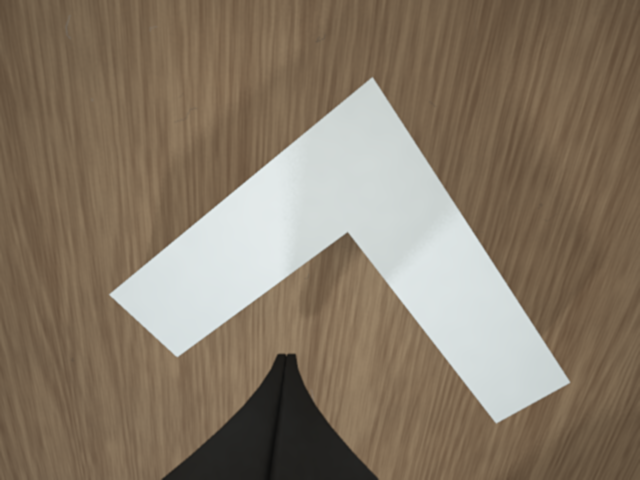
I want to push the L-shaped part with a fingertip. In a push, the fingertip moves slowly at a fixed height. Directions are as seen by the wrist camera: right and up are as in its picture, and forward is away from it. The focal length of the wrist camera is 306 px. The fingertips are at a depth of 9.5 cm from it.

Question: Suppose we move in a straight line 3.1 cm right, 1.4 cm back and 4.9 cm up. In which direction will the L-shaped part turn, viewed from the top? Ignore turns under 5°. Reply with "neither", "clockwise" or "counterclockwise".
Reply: neither

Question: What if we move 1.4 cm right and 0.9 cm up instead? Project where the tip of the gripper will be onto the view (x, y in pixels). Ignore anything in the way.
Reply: (333, 330)
